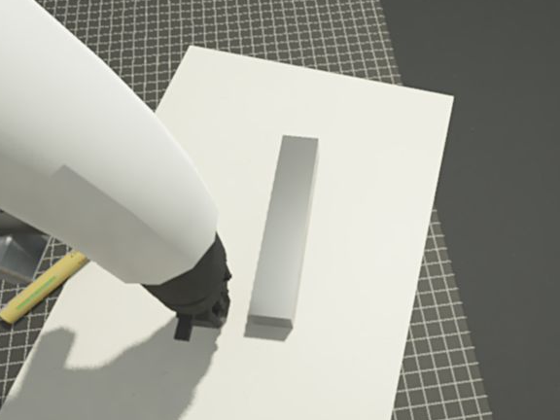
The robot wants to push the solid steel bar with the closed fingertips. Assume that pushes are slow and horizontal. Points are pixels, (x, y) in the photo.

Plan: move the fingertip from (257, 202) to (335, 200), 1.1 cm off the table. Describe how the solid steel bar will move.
It slides, and turns clockwise by about 40° (seen from above).
